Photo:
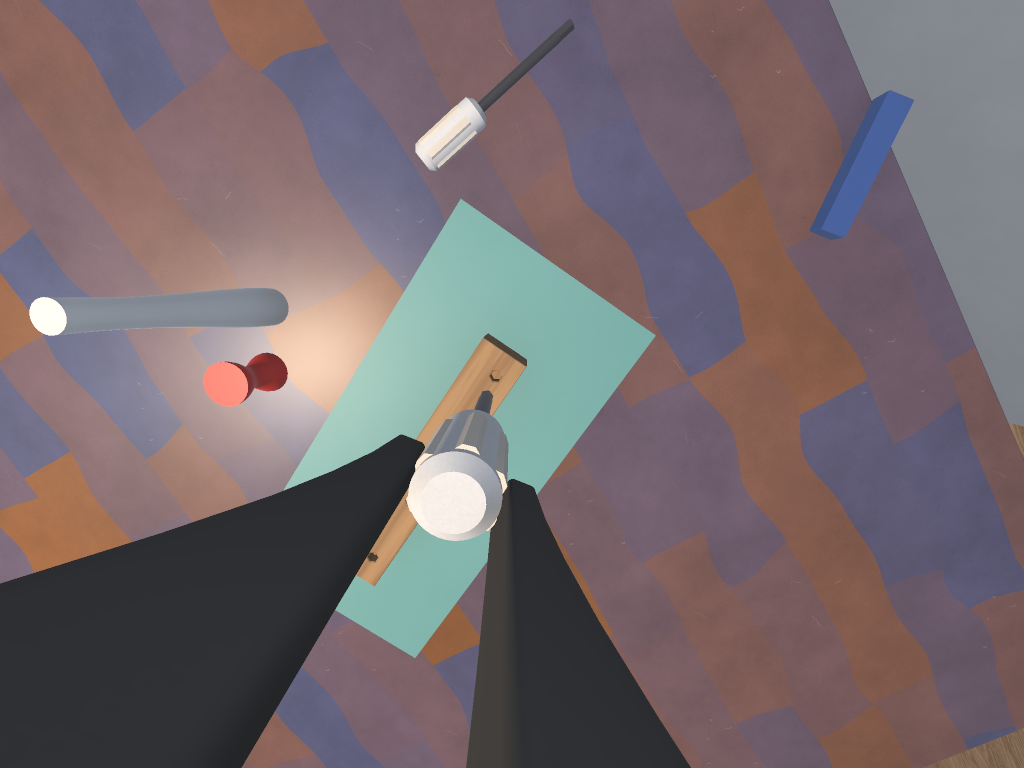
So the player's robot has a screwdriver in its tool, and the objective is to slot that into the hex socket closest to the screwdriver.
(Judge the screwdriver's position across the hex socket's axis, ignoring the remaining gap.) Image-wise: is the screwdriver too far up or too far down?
Too far down

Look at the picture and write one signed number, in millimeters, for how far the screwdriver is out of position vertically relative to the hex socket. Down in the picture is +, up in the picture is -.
+2.1 mm

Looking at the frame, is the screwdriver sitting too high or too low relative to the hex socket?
Too low

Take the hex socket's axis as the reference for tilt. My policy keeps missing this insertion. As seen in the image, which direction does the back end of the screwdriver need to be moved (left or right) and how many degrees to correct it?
Left, 2 degrees

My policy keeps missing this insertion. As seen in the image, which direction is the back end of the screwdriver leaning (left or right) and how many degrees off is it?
Right, 2 degrees

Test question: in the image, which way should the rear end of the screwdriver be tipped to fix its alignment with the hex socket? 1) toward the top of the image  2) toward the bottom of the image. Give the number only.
2

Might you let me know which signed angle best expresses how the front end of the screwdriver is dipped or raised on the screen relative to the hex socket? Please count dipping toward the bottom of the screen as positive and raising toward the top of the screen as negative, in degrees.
+2°

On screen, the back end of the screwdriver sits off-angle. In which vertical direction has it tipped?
Up

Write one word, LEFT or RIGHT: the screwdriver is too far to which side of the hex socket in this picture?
LEFT

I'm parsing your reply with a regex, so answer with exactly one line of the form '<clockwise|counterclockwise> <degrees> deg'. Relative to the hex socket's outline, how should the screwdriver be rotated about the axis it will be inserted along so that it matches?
clockwise 11 deg

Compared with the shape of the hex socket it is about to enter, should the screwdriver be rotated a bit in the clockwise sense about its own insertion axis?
Yes

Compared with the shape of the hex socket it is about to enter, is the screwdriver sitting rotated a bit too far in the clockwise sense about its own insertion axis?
No
